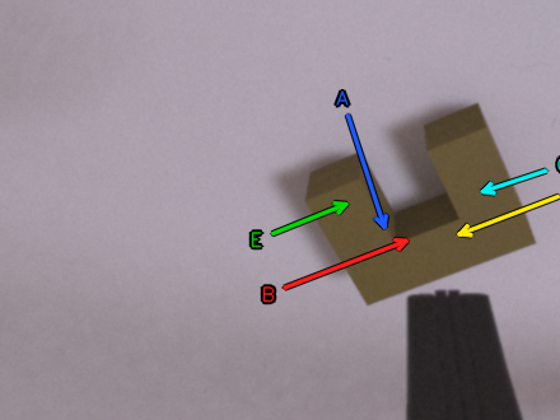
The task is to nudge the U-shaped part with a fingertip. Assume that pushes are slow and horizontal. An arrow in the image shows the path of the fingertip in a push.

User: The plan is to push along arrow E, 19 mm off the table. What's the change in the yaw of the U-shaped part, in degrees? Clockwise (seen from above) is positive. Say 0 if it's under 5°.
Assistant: 12
